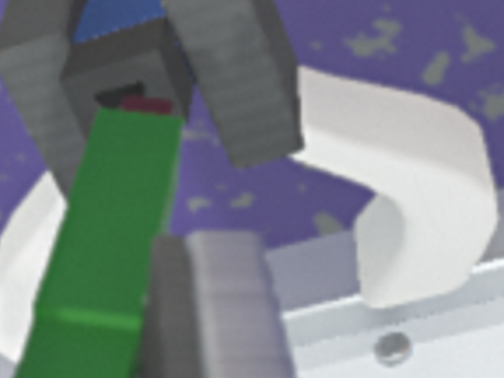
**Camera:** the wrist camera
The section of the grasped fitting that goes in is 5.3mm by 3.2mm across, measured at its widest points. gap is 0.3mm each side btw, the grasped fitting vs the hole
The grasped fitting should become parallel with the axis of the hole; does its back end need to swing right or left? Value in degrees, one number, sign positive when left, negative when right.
-1
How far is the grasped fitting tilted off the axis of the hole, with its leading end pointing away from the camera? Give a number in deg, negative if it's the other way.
+3
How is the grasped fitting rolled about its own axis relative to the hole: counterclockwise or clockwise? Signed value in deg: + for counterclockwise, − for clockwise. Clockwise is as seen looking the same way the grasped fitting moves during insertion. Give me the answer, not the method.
-25
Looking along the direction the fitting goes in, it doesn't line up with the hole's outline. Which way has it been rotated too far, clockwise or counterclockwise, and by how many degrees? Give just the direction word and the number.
clockwise 25
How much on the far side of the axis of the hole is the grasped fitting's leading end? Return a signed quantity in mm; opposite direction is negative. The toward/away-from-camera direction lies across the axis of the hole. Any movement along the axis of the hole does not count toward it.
-2.9
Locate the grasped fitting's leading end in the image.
[147, 110]
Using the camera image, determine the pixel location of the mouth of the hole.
[123, 102]
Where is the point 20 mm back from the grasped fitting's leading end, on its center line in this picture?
[125, 194]
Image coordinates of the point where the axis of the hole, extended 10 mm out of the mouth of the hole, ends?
[112, 144]
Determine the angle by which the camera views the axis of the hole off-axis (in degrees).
27
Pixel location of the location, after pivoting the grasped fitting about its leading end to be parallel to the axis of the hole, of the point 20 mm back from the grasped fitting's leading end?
[126, 204]
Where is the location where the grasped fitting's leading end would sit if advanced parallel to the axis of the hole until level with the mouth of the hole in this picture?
[153, 85]
